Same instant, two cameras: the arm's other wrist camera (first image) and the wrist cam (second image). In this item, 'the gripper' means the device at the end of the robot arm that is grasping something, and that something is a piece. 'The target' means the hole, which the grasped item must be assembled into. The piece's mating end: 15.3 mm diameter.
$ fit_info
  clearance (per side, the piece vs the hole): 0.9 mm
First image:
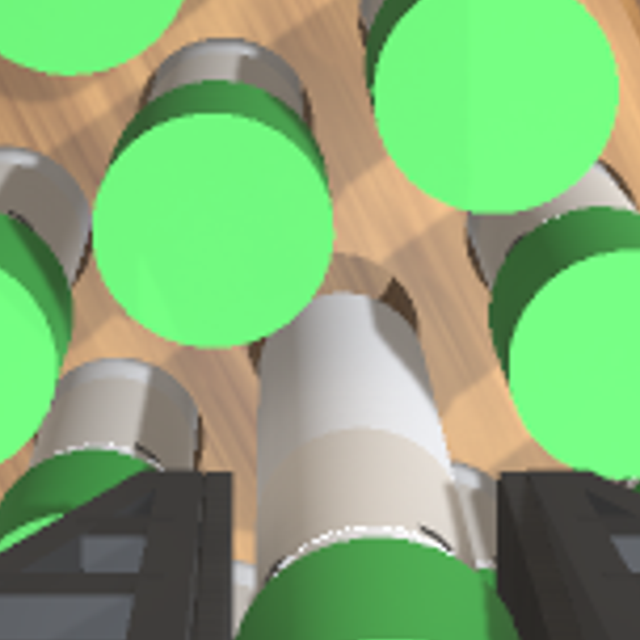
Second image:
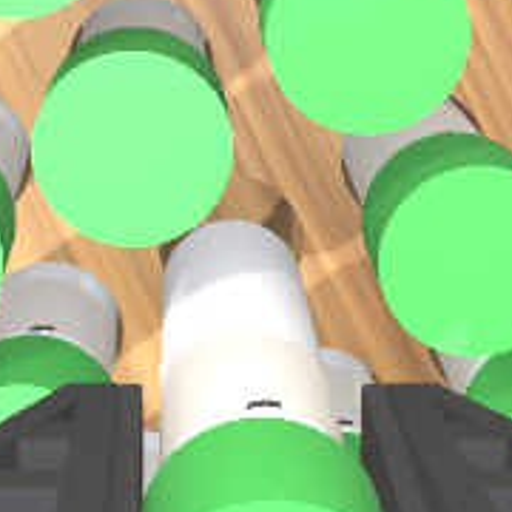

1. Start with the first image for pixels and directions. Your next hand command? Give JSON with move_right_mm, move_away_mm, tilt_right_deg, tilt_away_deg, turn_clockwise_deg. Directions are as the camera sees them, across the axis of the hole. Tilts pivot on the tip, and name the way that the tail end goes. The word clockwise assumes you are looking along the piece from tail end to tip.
{"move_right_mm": -0.4, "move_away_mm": 0.7, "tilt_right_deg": 0, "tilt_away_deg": 0, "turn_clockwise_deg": 0}
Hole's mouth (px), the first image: (333, 336)
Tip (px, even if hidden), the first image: (341, 370)
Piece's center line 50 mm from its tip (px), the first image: (368, 609)
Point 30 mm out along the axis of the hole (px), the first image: (344, 446)
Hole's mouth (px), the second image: (230, 245)
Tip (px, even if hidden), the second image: (231, 284)
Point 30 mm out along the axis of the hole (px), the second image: (241, 331)
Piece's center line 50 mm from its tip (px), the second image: (254, 478)
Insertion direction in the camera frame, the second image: [0.00, -0.19, 0.98]
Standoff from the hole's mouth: 12.5 mm
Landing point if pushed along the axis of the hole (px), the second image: (227, 251)
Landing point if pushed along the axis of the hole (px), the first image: (337, 329)
